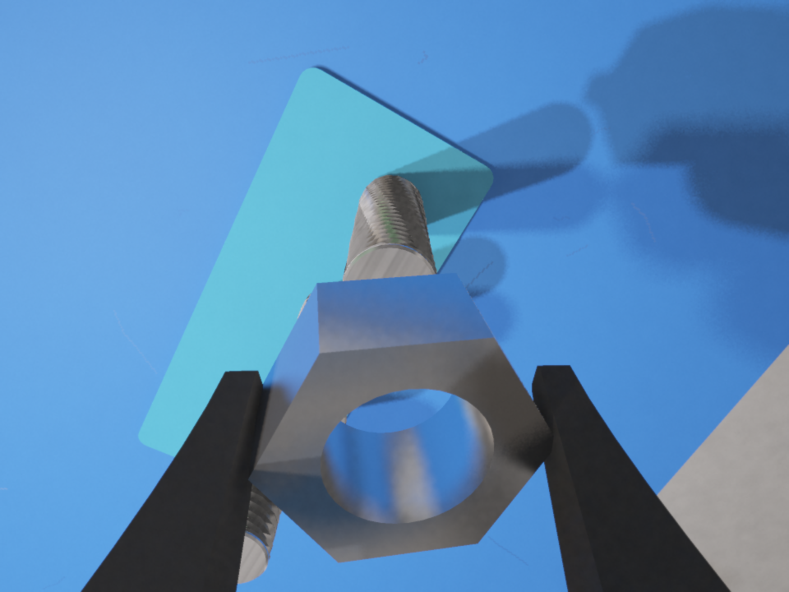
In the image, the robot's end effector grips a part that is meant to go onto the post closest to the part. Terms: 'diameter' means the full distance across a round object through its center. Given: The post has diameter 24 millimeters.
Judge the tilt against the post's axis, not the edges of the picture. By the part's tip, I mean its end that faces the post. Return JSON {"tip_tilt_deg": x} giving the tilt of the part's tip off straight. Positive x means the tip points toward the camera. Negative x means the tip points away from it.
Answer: {"tip_tilt_deg": 3}
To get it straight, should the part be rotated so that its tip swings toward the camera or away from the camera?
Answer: Away from the camera
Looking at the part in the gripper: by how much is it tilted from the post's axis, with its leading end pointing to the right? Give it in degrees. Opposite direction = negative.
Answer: -8
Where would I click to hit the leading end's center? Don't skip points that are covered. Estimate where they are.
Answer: (389, 377)
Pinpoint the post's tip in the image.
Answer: (390, 291)
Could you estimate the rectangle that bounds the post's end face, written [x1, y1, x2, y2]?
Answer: [344, 248, 435, 331]
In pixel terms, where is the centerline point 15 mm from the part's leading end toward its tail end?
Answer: (402, 435)
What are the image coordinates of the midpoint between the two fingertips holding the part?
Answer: (397, 377)
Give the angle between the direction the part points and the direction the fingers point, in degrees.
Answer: 21
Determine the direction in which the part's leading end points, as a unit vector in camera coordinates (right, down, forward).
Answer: [-0.15, -0.44, 0.88]
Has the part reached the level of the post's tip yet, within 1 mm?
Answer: no
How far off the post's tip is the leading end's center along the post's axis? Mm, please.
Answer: 38.6 mm
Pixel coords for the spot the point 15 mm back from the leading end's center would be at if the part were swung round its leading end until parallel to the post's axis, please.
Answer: (389, 431)
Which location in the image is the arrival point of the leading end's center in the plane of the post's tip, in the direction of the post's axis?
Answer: (390, 289)
